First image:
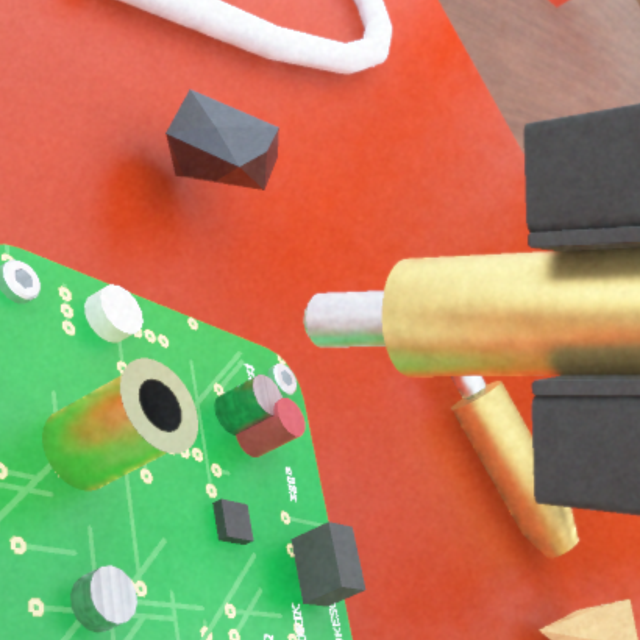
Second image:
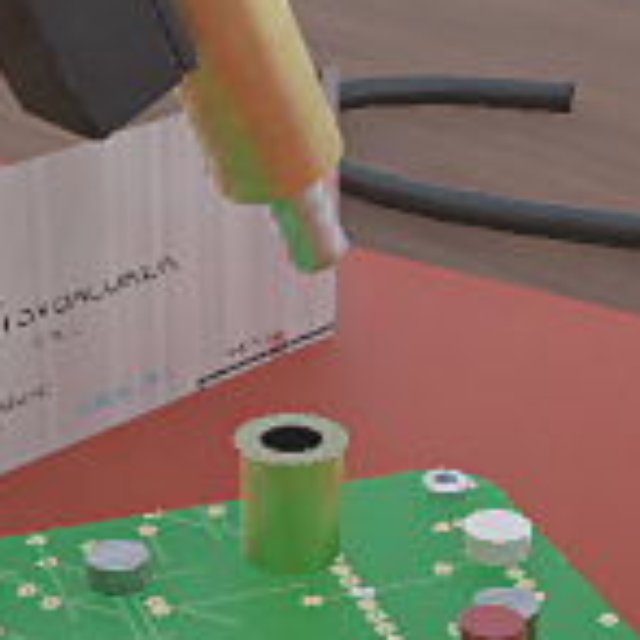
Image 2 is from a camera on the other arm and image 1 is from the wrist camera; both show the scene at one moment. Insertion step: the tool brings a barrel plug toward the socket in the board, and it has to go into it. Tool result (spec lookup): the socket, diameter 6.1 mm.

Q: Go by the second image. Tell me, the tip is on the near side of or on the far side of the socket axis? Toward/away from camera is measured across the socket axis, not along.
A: near side
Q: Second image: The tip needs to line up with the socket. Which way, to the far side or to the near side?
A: far side
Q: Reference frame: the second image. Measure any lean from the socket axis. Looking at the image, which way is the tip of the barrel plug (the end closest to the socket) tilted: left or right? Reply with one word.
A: right
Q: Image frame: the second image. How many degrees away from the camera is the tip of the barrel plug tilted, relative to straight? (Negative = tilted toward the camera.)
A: 14°
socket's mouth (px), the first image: [160, 405]
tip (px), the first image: [314, 320]
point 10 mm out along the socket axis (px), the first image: [233, 366]
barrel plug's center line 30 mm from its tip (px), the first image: [594, 312]
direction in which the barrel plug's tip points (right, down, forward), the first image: [-0.93, 0.02, 0.37]
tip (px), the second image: [320, 260]
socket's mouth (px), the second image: [291, 439]
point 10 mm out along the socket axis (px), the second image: [291, 342]
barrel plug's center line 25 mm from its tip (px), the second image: [224, 31]
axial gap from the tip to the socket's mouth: 18.9 mm
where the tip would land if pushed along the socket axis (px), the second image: [319, 447]
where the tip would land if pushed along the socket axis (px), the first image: [176, 395]
